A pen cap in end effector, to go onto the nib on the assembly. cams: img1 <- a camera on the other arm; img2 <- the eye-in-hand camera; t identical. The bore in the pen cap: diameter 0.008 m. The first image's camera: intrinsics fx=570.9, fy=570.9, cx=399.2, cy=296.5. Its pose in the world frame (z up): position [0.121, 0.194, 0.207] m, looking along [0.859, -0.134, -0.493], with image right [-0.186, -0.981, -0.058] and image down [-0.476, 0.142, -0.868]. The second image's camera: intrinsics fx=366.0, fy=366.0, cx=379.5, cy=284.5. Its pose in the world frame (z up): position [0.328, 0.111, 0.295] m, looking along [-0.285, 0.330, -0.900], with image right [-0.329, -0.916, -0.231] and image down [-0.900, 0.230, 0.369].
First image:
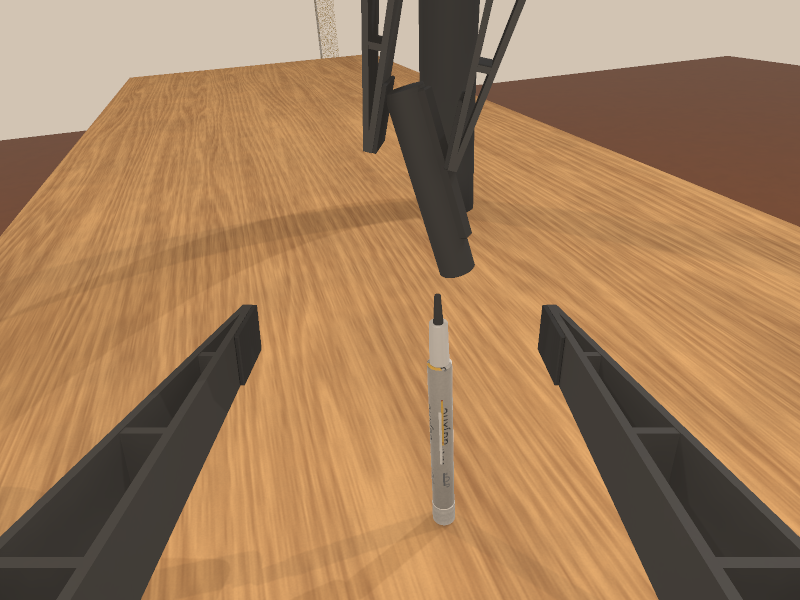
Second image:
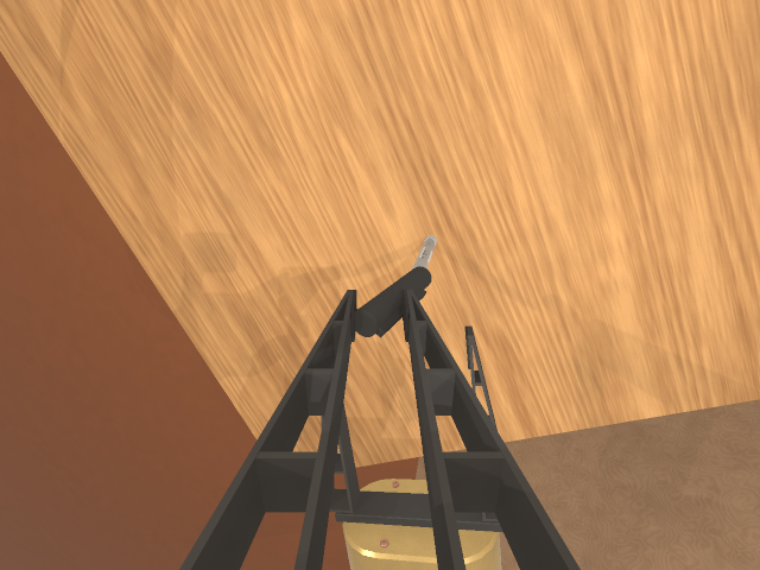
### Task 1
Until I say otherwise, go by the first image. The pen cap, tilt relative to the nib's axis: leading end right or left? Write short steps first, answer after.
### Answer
Leading end at [457, 269]
50 mm back along its center line: [410, 110]
If it were straight, that would be at [455, 103]
The difference has a component of 46.2 px left
At about 3.7 px/mm, that's 46.2 / 3.7 = 12.5 mm
Its back end leans asin(12.5 / 50) = 14° that way, so its leading end points right
Final answer: right
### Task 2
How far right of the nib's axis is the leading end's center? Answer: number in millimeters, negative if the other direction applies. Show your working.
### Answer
Leading end at [457, 269], nib at [437, 295]
Gap along the axis ≈ 4.0 mm
Pushed straight on, it lands at [457, 281]
Its miss has a component of 20.3 px right
Scale that way ≈ 3.26 px/mm
Offset = 20.3 / 3.26 = 6.2 mm
Final answer: 6.2
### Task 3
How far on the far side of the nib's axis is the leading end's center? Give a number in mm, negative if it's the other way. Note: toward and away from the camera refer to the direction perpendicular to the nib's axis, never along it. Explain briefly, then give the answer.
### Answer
The first image: leading end at [457, 269], nib at [437, 295]
The second image: leading end at [421, 276], nib at [411, 290]
Let g be the gap along the axis, d the offset away from the first image's camera, and s the offset to the right in the first image
s ≈ 6.2 mm
In the first image it looks 7.7 mm out along the axis: 0.87 g + 0.49 d - 0.01 s = 7.7
In the second image it looks -7.8 mm out along the axis: 0.41 g - 0.83 d - 0.37 s = -7.8
Solving: g = 4.1 mm, d = 8.6 mm
Final answer: 8.6
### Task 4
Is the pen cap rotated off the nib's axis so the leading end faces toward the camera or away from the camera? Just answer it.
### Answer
toward
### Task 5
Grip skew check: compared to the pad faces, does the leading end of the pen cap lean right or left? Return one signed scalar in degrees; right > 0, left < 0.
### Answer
28
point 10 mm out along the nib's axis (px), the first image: [436, 265]
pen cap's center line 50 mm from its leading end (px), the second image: [371, 317]
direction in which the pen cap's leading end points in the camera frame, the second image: [0.47, -0.32, 0.82]
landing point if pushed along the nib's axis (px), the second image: [422, 274]
